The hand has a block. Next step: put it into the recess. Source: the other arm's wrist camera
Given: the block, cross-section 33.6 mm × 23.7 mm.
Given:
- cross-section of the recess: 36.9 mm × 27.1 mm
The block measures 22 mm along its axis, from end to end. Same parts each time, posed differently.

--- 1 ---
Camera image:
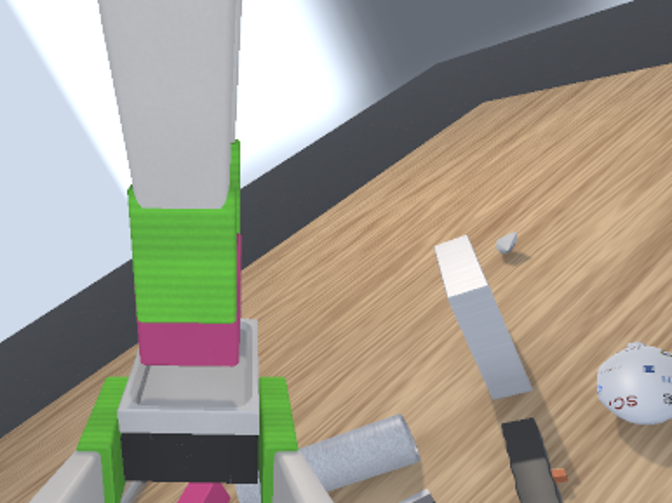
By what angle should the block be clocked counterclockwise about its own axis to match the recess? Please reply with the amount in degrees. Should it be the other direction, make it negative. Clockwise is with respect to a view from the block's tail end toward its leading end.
0
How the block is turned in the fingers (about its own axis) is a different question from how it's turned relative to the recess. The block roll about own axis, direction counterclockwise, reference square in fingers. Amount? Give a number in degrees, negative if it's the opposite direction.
0
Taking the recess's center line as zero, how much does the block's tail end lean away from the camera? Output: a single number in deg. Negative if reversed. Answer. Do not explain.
0
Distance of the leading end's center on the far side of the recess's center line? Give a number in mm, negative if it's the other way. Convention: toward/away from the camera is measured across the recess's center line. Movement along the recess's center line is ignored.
0
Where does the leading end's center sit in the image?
[195, 330]
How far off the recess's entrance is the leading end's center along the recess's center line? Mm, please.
9 mm

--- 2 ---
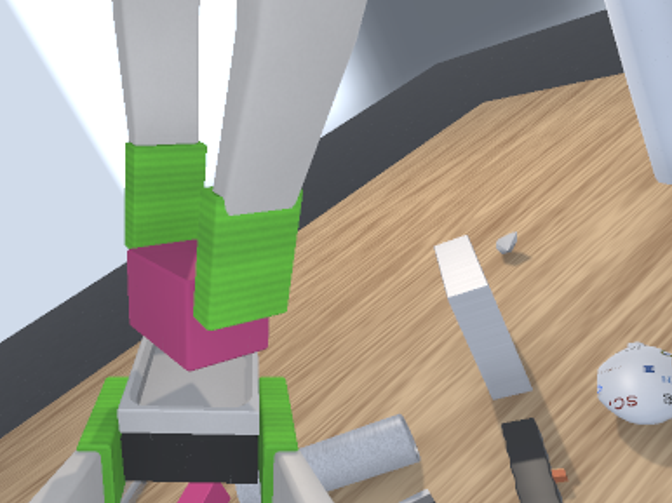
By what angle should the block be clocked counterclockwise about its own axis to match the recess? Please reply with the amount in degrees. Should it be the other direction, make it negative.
-36
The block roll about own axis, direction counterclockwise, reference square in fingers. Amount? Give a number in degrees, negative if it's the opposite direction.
3
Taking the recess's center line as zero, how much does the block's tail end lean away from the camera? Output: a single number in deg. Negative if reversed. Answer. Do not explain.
8
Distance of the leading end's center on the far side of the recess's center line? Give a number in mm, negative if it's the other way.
-2
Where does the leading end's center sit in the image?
[195, 336]
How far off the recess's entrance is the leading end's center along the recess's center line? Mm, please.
8 mm

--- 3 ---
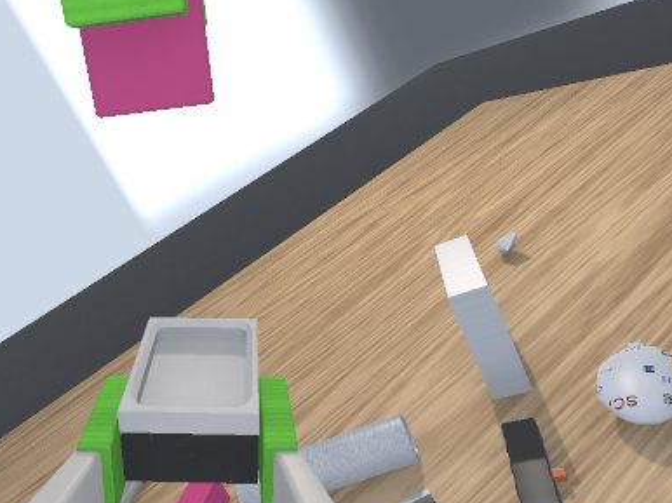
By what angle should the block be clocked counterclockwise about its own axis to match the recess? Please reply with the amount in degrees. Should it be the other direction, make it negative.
-7
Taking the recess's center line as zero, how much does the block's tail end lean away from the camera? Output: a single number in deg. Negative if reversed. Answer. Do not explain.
4
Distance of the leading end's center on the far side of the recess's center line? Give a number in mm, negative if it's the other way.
1
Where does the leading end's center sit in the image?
[159, 105]
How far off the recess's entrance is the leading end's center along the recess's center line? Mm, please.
67 mm

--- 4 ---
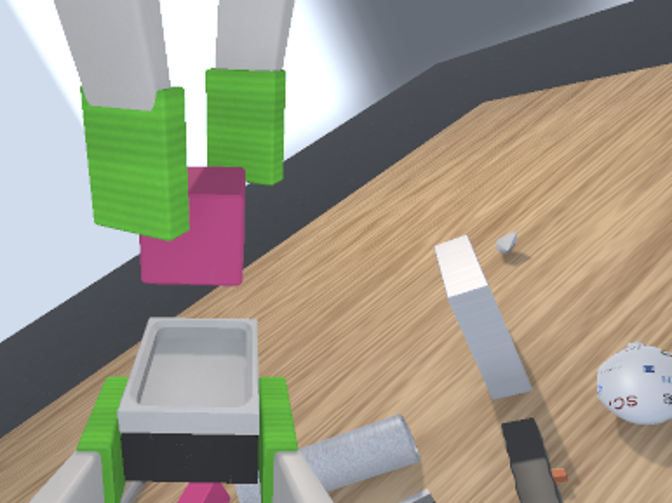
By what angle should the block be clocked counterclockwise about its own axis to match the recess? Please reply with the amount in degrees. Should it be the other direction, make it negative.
0
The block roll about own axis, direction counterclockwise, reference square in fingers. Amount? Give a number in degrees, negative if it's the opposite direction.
28
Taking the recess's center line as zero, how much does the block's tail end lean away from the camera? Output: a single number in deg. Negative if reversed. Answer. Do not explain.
3
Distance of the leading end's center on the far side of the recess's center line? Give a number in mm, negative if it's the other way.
5
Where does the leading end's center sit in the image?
[197, 260]
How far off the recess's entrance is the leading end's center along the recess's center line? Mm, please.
27 mm

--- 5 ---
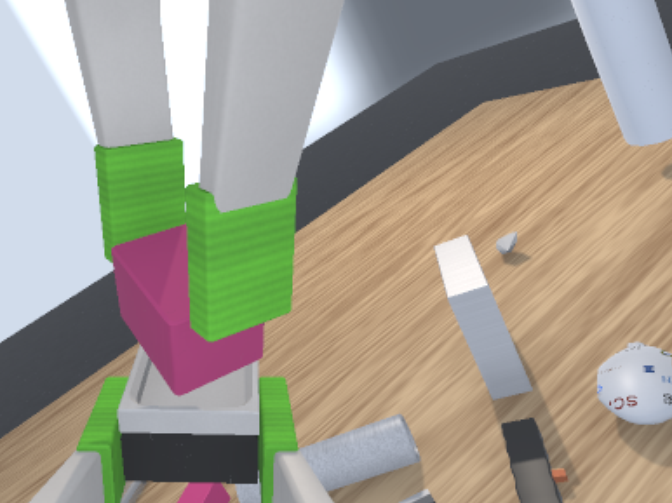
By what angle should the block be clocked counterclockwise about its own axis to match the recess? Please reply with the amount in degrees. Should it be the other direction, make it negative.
-33
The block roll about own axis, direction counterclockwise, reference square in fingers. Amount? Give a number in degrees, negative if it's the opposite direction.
-4
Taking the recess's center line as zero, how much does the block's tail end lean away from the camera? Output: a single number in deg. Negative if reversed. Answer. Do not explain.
-11
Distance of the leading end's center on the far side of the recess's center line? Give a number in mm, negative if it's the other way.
-7
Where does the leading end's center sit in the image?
[188, 335]
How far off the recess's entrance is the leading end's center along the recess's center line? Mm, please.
11 mm
